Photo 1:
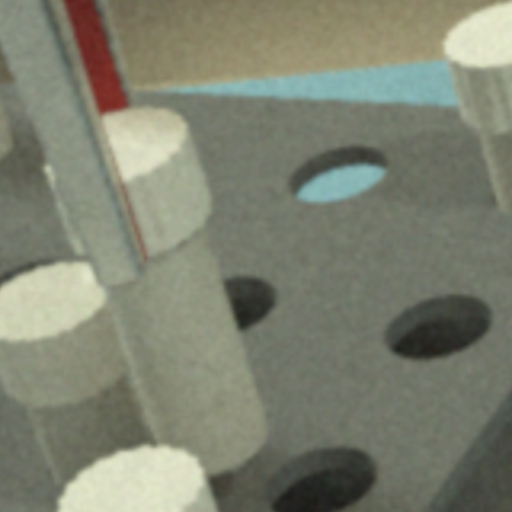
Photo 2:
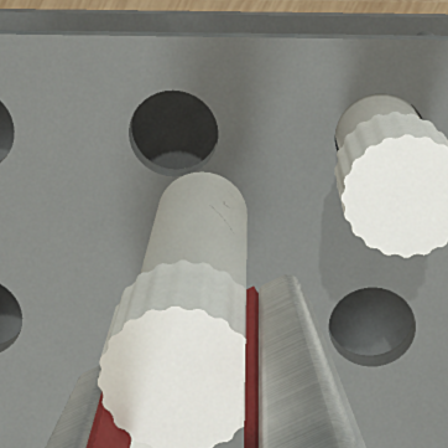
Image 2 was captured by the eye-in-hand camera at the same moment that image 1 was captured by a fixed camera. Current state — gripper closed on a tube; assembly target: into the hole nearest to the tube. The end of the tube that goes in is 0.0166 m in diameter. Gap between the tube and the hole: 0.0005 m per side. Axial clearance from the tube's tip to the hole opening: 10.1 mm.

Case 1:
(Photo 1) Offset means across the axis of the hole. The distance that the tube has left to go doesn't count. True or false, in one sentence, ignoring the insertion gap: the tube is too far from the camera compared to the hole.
True, it is too far from the camera.
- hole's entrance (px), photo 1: (320, 482)
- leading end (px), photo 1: (216, 446)
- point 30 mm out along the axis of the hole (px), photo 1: (269, 318)
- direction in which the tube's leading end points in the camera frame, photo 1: [0.25, 0.80, 0.54]
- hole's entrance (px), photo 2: (173, 133)
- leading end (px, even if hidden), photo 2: (202, 212)
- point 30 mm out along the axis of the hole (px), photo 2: (156, 193)
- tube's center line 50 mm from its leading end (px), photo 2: (180, 369)
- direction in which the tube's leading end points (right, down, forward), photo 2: [0.04, -0.20, 0.98]
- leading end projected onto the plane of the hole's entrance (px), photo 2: (205, 191)
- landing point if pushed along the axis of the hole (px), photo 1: (234, 499)
